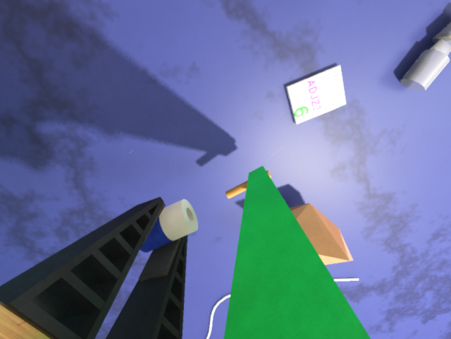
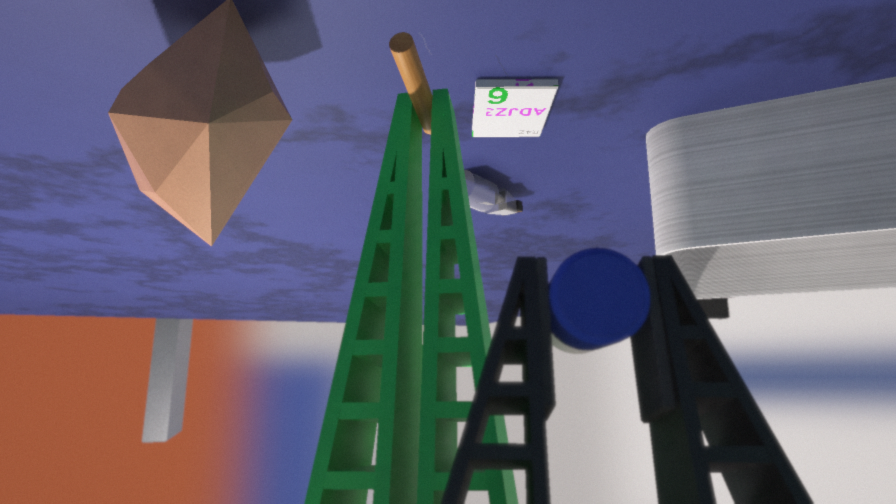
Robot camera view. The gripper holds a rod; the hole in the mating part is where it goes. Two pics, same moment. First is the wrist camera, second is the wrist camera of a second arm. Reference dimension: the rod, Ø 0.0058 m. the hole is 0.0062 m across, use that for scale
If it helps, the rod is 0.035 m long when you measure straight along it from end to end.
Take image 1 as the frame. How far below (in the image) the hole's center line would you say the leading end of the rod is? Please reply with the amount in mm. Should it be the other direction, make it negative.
-1.2
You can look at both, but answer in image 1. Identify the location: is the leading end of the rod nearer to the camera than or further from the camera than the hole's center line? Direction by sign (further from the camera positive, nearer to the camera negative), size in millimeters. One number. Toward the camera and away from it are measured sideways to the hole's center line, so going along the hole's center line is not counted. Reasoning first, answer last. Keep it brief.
Tip at [227, 195], hole at [190, 214]
Gap along the axis ≈ 6.9 mm
Pushed straight in, it lands at [219, 198]
Its miss has a component of 30.3 px further from the camera
Scale that way ≈ 0.41 px/mm
Offset = 30.3 / 0.41 = 73.9 mm
=> 73.9
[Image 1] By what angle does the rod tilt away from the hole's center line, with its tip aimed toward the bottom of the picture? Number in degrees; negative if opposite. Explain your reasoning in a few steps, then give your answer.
Tip at [227, 195]
30 mm back along its center line: [263, 176]
If it were straight, that would be at [264, 178]
The difference has a component of 1.7 px toward the top of the picture
At about 1.39 px/mm, that's 1.7 / 1.39 = 1.2 mm
Its back end leans asin(1.2 / 30) = 2° that way, so its tip points toward the bottom of the picture
=> 2
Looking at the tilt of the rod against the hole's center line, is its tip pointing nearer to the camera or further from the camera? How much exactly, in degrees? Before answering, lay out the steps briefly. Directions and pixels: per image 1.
If it were straight, the rod would be seen about 82° from end-on
It's seen about 74° from end-on
Its back end leans 82 - 74 = 8° nearer to the camera, so its tip points further from the camera
=> Further, 8 degrees
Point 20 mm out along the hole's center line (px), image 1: [233, 194]
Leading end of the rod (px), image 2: [401, 42]
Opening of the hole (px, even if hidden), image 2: [575, 315]
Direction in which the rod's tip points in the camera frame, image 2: [-0.17, -0.32, -0.93]
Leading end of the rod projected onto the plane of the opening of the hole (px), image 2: [395, 22]
